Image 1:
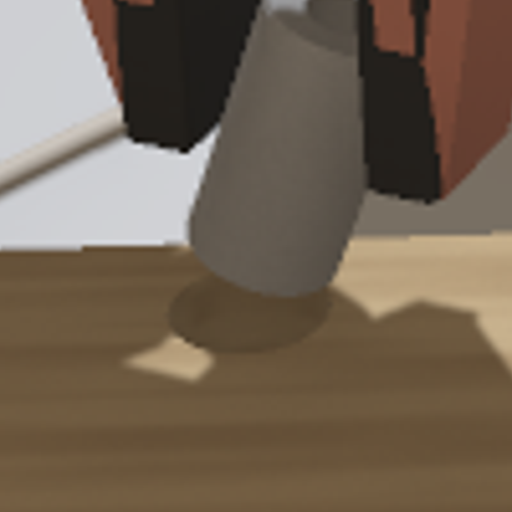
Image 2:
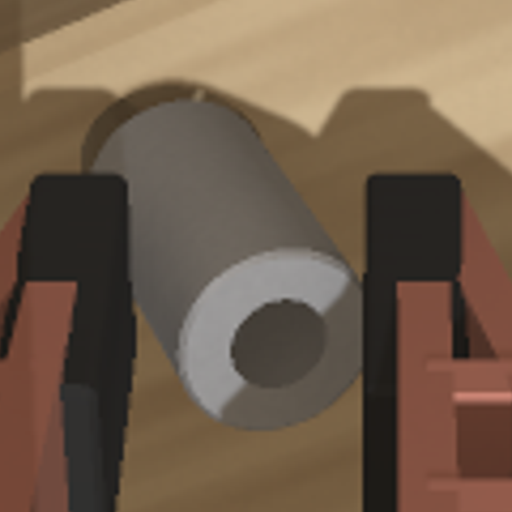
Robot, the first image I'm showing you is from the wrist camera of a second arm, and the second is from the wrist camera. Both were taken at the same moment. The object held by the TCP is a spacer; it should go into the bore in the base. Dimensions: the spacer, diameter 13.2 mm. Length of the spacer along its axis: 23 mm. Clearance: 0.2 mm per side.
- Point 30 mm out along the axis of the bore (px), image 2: (145, 417)
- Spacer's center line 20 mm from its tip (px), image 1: (331, 49)
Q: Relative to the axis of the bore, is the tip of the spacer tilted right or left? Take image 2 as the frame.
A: Left
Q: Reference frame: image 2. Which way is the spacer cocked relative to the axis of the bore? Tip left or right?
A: Left
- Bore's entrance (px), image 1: (249, 308)
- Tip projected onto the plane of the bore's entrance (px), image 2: (182, 146)
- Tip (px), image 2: (178, 185)
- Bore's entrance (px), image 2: (174, 167)
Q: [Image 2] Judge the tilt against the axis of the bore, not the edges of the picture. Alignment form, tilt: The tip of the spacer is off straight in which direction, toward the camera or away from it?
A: The tip is off straight by 8° away from the camera.
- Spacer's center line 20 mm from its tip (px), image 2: (262, 318)
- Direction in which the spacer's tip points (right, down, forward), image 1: [-0.33, 0.84, 0.44]
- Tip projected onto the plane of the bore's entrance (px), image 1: (267, 299)
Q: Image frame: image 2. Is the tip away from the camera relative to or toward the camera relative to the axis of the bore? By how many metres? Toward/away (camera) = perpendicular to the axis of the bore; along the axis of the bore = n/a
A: Toward, 0.0019 m
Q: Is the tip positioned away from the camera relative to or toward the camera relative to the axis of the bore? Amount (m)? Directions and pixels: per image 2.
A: Toward, 0.0019 m
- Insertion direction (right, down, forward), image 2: [0.00, -0.54, 0.84]
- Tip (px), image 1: (263, 245)
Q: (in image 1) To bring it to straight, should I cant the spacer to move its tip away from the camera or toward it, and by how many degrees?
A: Tip toward the camera, 6°
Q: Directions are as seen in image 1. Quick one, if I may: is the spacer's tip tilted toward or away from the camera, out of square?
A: Away
